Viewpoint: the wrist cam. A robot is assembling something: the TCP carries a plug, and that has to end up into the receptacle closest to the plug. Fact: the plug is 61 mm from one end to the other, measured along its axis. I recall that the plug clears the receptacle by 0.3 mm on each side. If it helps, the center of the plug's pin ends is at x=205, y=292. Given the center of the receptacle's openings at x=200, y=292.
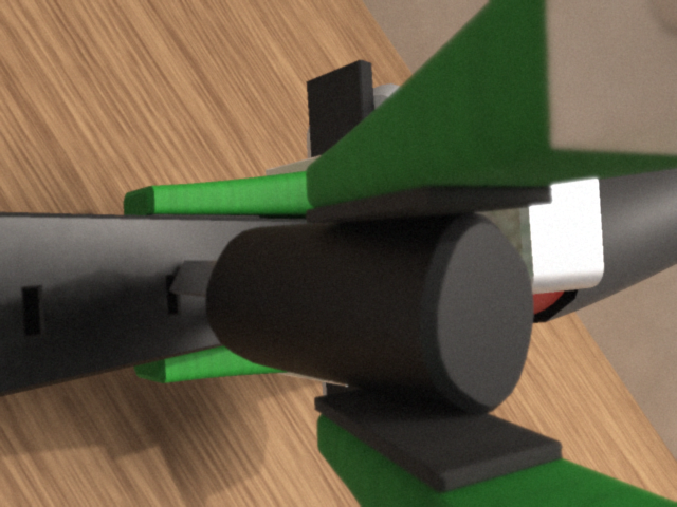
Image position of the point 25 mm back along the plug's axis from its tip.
x=289, y=298
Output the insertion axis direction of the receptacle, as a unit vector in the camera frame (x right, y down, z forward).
[-0.80, 0.05, 0.59]
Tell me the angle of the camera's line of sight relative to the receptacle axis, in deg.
39°
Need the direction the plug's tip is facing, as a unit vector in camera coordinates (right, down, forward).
[-0.71, 0.01, 0.70]
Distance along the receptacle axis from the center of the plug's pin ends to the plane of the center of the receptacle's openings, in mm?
1 mm
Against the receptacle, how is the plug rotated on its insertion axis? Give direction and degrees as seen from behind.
Clockwise 32°
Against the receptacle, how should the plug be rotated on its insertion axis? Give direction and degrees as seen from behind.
Anticlockwise 32°
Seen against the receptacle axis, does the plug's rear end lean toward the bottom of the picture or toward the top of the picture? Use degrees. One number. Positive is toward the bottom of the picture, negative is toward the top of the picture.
3
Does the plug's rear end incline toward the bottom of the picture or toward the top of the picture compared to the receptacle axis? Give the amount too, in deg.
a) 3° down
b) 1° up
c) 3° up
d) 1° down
a
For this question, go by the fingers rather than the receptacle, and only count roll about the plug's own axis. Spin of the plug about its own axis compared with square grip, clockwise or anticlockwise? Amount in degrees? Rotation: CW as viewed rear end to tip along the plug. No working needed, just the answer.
clockwise, 32°
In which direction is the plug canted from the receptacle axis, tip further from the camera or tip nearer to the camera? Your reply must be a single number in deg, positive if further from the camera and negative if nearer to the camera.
8
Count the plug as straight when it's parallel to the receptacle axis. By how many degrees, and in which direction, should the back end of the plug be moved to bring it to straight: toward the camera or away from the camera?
8°, away from the camera
